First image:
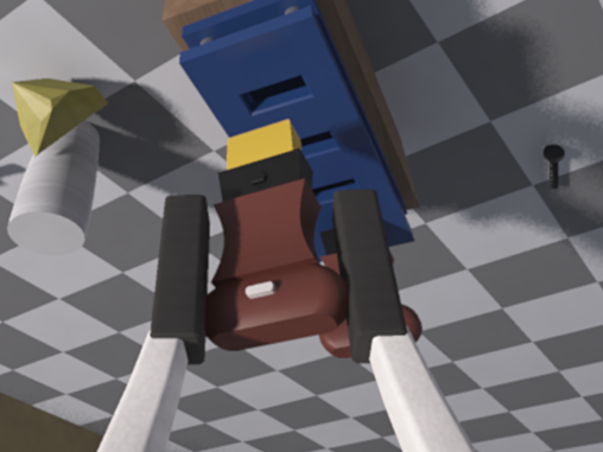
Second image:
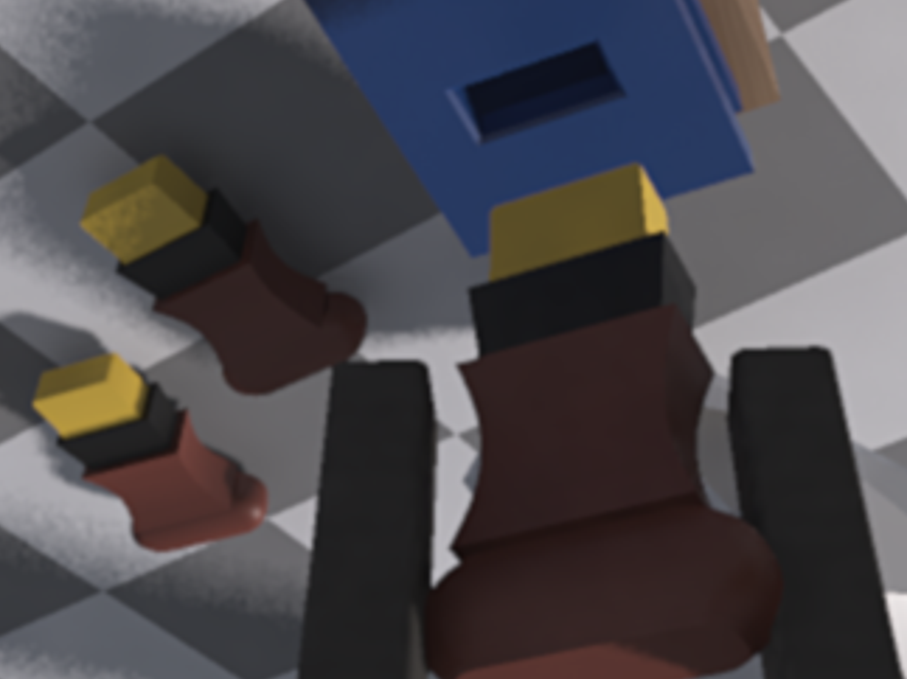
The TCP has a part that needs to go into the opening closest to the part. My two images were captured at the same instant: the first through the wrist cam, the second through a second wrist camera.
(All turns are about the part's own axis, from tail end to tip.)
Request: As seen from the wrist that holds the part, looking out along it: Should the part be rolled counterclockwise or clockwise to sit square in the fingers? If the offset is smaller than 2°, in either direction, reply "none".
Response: clockwise
